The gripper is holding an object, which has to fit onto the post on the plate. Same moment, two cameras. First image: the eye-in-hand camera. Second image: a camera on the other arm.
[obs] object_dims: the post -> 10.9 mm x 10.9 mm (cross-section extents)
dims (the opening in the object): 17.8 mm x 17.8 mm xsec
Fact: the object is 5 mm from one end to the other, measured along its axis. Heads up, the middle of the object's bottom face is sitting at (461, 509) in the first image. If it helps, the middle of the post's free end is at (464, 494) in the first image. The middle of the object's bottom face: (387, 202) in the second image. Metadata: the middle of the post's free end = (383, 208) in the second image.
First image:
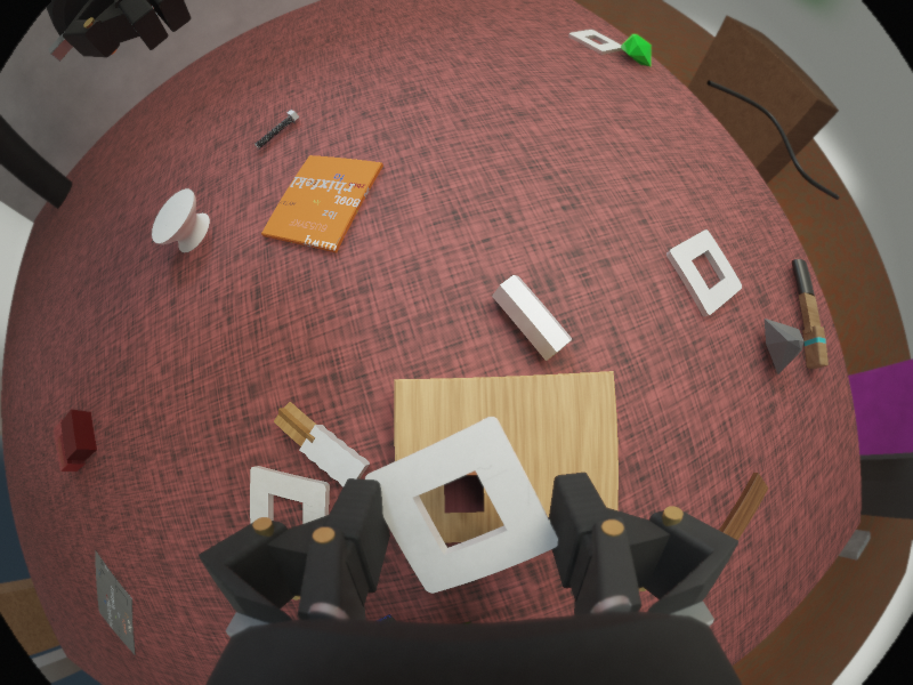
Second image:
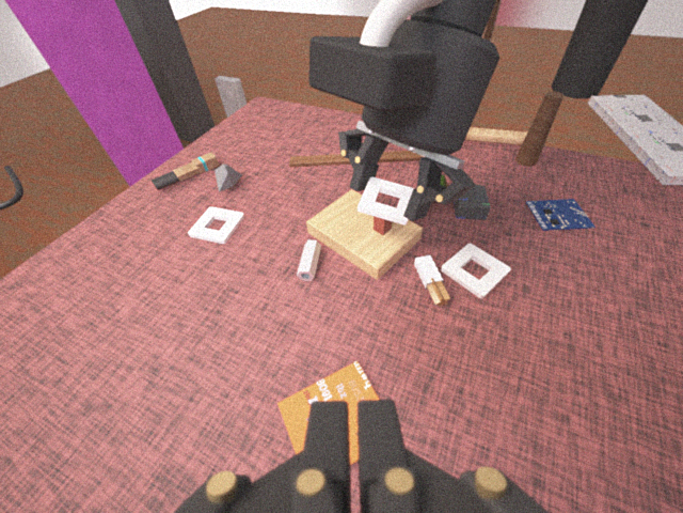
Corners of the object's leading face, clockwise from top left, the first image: (369, 472), (494, 413), (558, 537), (432, 586)
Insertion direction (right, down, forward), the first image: [0.03, 0.23, 0.97]
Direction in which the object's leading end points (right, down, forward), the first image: [0.16, 0.17, 0.97]
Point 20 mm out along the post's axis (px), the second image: (384, 187)
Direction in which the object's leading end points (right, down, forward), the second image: [-0.09, 0.61, 0.79]
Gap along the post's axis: 4.4 mm
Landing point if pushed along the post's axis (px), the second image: (386, 206)
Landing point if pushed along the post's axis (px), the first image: (462, 505)

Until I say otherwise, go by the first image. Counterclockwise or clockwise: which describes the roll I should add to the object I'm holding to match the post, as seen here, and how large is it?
Clockwise, 25°.

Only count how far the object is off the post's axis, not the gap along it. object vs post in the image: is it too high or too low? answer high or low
low

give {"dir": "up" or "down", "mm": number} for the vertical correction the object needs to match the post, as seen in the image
{"dir": "up", "mm": 3.2}

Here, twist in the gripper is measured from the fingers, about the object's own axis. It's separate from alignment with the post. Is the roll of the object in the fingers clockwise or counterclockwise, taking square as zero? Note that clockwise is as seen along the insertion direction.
Counterclockwise

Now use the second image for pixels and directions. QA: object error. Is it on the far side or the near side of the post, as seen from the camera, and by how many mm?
Far side, 2.2 mm

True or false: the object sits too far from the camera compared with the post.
True

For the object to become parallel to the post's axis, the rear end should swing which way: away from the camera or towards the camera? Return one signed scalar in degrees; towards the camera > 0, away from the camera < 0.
-2
